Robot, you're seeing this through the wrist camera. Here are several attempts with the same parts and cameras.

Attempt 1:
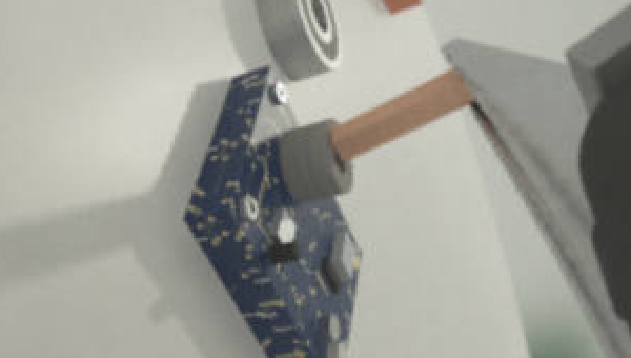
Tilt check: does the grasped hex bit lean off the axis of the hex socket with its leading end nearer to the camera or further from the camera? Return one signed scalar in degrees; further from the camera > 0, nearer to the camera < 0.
6
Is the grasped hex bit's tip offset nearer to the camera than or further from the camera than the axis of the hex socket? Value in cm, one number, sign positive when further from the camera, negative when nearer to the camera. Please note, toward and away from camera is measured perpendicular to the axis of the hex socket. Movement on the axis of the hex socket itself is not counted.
-0.20
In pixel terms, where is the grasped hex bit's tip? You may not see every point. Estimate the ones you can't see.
(338, 144)
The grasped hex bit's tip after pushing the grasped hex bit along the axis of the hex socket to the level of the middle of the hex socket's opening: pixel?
(335, 145)

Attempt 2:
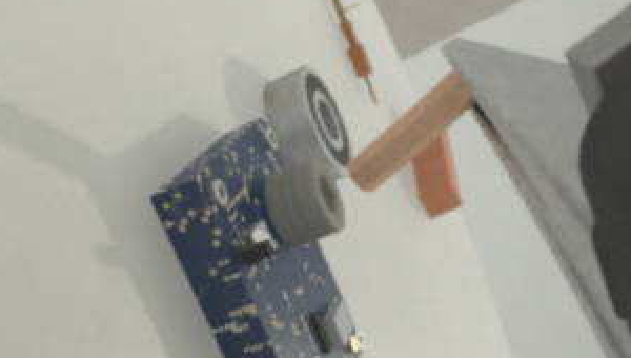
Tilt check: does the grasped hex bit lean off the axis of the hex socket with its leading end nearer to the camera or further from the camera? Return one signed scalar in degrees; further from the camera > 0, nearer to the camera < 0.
5
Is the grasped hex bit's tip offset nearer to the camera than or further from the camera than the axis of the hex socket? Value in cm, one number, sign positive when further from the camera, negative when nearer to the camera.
0.43
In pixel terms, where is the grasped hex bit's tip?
(358, 179)
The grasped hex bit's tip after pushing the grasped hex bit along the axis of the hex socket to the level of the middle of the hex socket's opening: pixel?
(332, 189)

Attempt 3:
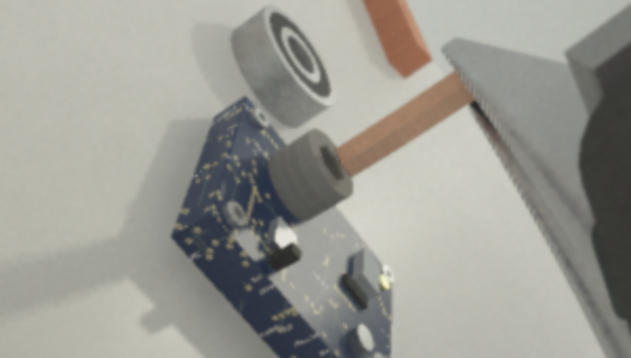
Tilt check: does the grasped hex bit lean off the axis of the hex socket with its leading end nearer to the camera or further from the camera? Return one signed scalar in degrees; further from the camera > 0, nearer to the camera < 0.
0
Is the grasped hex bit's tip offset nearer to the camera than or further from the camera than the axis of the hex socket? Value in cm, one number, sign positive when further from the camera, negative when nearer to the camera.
0.07
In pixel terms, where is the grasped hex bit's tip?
(345, 162)
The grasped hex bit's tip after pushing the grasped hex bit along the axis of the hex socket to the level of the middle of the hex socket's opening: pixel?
(336, 167)

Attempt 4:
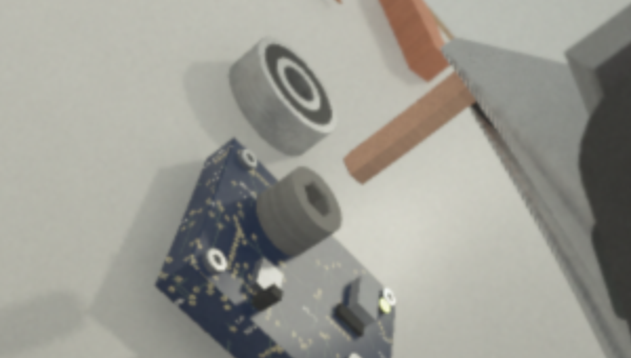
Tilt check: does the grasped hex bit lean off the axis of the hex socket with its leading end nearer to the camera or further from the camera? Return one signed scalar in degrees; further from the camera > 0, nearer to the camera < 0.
0
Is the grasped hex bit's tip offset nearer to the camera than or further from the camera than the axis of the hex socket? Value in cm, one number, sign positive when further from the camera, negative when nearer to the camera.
0.13
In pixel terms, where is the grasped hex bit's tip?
(353, 169)
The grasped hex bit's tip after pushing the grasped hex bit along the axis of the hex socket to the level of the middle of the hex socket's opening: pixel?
(318, 195)

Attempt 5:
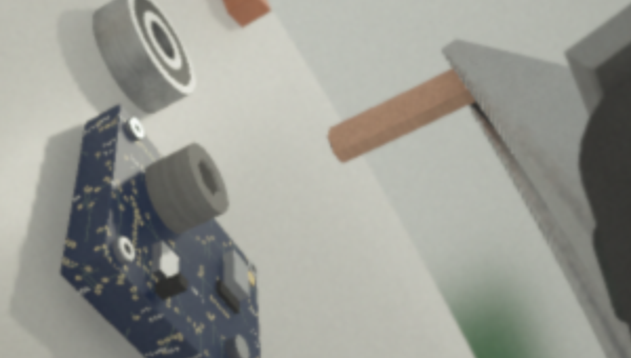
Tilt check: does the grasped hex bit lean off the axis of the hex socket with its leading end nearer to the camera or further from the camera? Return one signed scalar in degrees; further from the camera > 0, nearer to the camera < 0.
4
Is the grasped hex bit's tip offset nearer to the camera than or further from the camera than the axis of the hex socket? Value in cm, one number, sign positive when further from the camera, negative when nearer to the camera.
0.58
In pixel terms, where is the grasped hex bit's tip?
(334, 146)
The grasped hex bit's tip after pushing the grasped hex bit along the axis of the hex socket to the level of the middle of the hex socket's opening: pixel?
(227, 199)

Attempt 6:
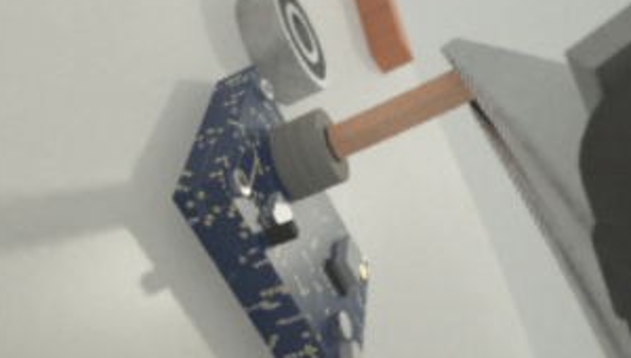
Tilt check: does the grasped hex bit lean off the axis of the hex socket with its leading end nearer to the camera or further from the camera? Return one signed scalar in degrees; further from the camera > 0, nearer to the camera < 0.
0
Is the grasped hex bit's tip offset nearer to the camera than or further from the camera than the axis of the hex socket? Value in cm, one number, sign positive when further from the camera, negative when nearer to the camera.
0.00
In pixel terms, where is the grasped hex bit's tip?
(333, 144)
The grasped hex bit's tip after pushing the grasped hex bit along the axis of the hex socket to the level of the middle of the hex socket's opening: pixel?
(332, 144)

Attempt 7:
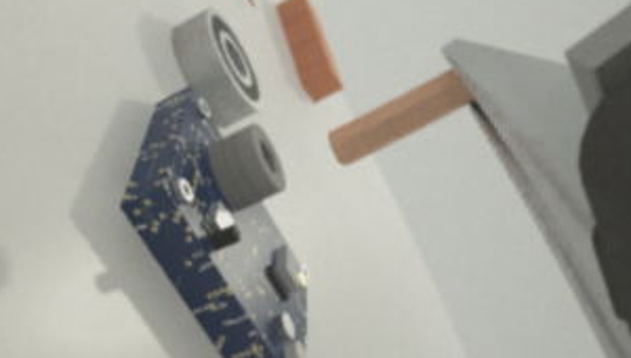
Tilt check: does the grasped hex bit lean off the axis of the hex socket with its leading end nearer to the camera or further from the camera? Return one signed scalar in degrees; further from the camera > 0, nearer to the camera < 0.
0
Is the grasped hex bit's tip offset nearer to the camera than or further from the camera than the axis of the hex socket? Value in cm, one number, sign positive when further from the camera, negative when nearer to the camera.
-1.09
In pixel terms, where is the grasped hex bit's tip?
(335, 150)
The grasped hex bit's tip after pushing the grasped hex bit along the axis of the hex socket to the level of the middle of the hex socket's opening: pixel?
(268, 182)

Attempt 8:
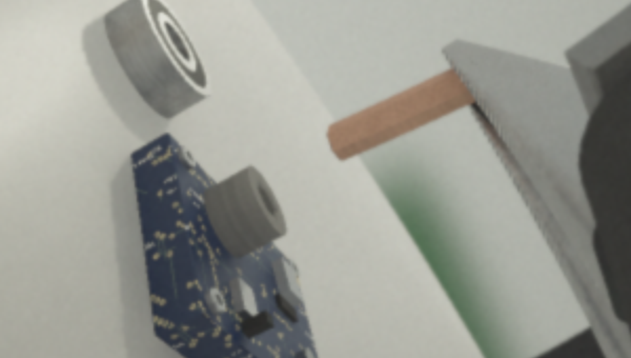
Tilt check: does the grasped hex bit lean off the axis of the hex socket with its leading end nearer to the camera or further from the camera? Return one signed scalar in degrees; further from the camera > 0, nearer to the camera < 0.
8
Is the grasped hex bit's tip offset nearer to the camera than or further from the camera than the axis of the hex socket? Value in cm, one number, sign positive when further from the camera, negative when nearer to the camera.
0.34
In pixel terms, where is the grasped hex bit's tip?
(333, 144)
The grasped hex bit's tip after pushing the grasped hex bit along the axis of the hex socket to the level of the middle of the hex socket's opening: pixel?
(263, 184)
